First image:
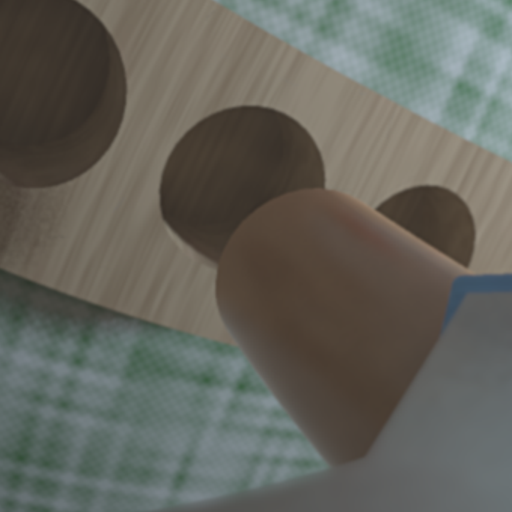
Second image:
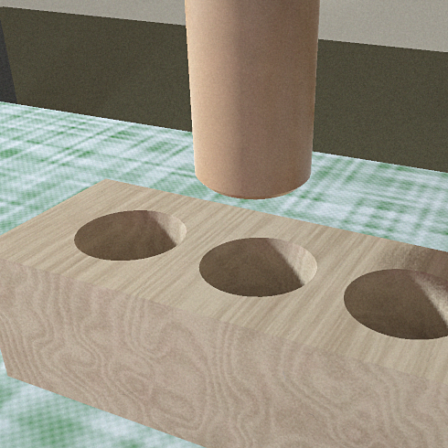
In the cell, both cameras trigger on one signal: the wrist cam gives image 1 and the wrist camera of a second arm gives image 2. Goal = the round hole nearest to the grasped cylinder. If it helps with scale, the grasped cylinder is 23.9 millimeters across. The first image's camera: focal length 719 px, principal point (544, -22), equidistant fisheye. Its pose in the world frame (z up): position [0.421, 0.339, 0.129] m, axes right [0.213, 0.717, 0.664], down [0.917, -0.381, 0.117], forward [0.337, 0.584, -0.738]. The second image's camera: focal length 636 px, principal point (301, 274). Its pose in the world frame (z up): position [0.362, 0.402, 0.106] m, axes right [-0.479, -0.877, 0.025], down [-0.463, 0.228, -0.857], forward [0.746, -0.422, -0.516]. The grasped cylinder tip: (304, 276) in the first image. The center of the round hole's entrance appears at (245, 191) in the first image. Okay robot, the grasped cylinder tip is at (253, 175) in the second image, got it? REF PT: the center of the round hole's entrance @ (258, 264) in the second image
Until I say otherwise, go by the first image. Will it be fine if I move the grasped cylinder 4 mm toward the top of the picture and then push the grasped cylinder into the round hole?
Not yet. Swing the grasped cylinder's rear end 3° toward the bottom of the picture, pivoting on its tip. Then make that move, and push it straight in.
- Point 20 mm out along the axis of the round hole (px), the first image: (300, 252)
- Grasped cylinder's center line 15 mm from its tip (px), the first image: (361, 330)
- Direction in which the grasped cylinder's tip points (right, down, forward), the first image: [-0.66, -0.06, 0.75]
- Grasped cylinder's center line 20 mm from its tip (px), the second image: (253, 80)
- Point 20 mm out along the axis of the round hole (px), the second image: (257, 179)
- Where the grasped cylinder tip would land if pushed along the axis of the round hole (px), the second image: (254, 256)
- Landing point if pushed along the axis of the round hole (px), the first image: (251, 216)
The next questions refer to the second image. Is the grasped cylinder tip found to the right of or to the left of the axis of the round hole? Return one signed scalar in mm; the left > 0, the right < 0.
1
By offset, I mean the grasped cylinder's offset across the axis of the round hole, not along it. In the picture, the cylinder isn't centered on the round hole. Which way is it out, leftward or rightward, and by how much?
Leftward, 1 mm
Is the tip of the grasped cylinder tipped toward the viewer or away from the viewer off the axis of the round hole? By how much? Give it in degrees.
3° away
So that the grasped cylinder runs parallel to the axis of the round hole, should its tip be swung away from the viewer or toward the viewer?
Toward
